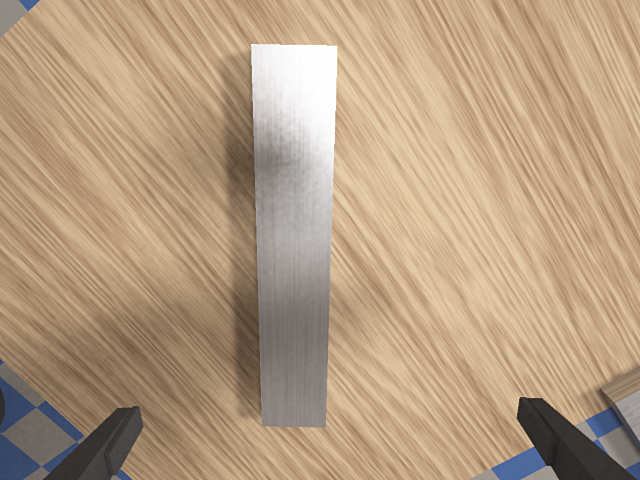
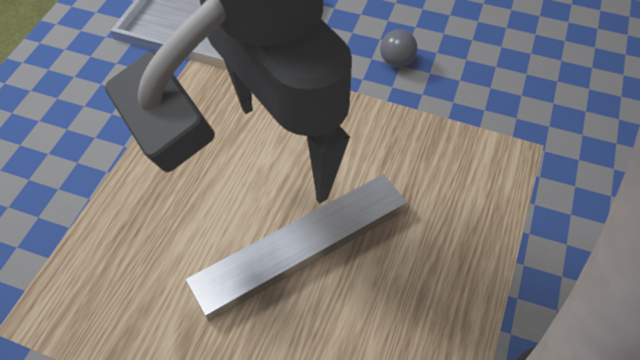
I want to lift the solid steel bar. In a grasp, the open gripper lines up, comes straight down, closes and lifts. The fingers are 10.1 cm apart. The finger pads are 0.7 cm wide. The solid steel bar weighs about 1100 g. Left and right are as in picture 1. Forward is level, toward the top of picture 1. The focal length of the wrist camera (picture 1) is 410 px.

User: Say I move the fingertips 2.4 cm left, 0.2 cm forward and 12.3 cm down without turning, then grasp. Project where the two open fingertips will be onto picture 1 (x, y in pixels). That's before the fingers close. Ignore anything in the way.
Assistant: [191, 255] and [372, 250]

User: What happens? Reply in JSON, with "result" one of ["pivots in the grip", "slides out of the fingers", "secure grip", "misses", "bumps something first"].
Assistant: {"result": "secure grip"}

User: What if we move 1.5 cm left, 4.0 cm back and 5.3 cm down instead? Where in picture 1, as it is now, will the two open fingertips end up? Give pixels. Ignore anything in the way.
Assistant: [172, 405] and [411, 399]
